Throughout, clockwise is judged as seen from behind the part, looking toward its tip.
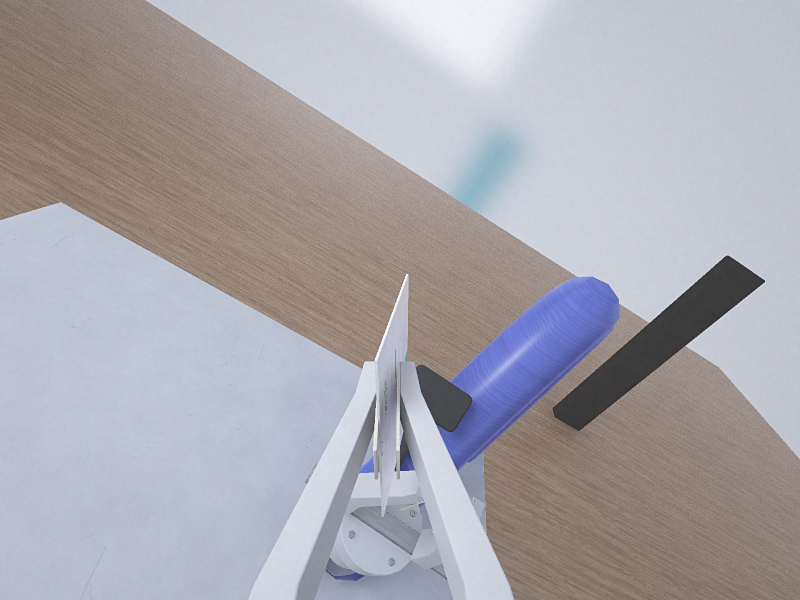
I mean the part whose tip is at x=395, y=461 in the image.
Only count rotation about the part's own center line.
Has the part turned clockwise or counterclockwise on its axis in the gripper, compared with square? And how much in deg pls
clockwise, 11°
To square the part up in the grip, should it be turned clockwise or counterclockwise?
counterclockwise
